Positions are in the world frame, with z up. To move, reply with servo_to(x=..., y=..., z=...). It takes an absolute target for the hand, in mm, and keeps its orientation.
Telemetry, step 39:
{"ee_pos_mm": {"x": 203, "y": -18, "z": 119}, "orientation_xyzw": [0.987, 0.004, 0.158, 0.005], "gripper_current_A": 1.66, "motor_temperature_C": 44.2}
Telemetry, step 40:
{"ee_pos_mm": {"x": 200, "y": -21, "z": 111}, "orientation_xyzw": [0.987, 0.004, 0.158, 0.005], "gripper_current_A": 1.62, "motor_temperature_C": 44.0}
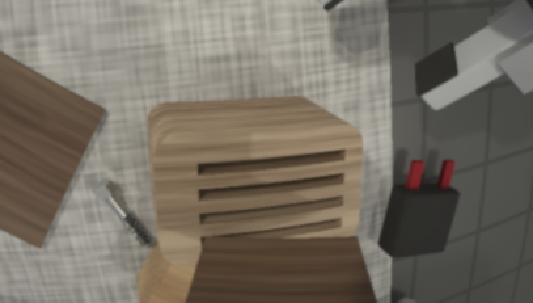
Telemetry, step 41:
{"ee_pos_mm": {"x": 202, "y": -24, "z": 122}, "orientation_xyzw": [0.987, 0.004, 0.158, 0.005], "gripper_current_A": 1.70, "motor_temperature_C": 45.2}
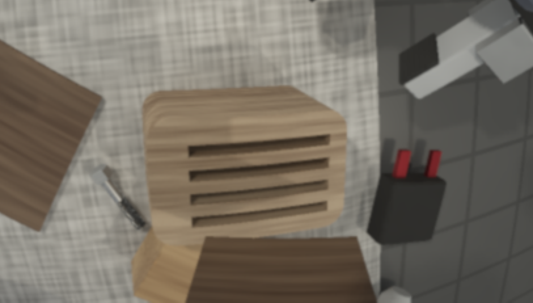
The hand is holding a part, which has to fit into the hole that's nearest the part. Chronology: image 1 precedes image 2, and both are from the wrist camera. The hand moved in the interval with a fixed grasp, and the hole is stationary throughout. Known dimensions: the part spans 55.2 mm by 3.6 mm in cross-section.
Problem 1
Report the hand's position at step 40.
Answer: {"x": 200, "y": -21, "z": 111}
